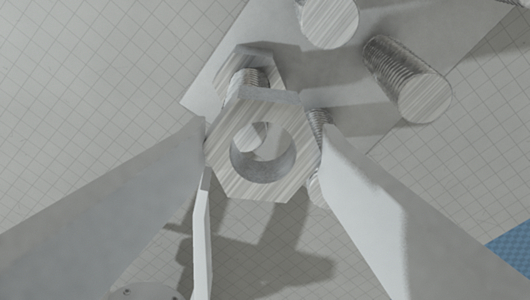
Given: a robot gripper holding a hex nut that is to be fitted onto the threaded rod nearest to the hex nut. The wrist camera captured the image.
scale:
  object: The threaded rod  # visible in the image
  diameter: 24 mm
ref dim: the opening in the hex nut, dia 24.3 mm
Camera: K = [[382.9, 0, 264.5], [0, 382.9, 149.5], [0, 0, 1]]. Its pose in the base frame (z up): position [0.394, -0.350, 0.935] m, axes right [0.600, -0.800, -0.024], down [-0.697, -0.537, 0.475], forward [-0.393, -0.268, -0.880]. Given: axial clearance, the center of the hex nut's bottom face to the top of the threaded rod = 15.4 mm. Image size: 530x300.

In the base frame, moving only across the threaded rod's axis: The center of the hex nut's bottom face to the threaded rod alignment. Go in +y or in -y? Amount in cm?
+y, 0.43 cm
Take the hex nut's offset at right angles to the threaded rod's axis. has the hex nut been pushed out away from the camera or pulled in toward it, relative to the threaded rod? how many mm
pulled in toward the camera, 7.2 mm
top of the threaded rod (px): (241, 130)
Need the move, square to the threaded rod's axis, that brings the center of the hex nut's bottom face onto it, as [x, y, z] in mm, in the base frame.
[-10.7, 4.3, 0.0]
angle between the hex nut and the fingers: 2 deg
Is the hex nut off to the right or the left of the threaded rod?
It's off to the right.
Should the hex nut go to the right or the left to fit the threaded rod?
It should go to the left.
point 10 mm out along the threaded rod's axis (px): (240, 140)
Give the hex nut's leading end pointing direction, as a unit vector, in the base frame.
[-0.10, -0.03, -0.99]
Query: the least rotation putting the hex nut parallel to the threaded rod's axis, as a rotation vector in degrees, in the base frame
[2, -6, 0]
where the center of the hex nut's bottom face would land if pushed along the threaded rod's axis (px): (263, 118)
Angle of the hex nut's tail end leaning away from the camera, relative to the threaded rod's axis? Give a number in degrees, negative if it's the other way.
-6
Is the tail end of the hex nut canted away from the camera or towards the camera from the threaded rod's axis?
towards
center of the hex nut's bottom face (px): (262, 134)
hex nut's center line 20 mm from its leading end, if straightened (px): (261, 158)
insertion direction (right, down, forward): [0.02, -0.47, 0.88]
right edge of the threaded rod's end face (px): (265, 133)
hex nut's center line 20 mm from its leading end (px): (262, 153)
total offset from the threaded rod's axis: 1.16 cm
